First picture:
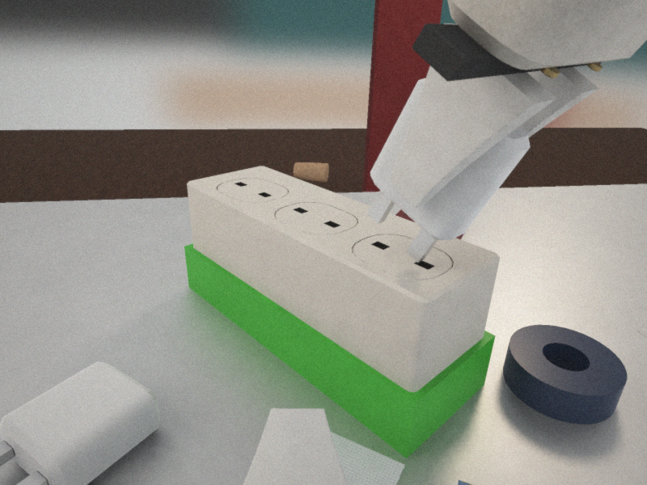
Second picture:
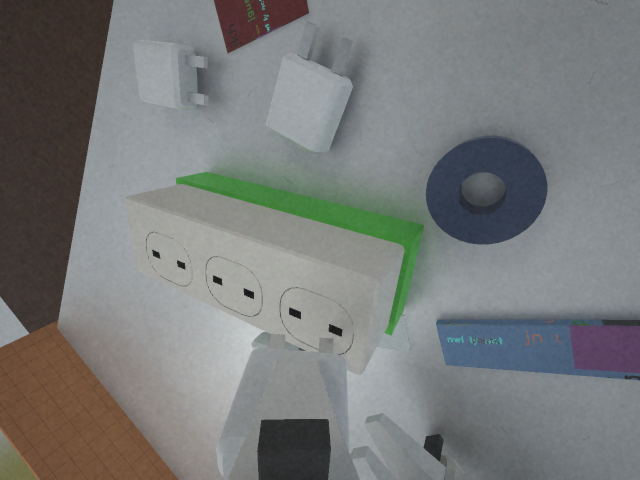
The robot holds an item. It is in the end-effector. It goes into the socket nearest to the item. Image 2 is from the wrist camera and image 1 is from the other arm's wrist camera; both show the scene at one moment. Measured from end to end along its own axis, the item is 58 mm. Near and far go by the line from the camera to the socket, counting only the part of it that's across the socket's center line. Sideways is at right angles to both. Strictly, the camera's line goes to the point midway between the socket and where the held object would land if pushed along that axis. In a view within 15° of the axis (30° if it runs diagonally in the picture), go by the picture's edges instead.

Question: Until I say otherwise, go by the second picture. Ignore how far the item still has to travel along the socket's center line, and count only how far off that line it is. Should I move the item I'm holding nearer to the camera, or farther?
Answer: I should move it nearer.
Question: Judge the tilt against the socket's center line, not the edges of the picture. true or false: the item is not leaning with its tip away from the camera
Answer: false
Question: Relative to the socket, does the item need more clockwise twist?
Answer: Yes.
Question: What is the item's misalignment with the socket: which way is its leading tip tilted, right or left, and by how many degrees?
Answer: Left, 21 degrees
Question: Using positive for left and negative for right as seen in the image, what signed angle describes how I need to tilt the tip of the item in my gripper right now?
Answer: -21°
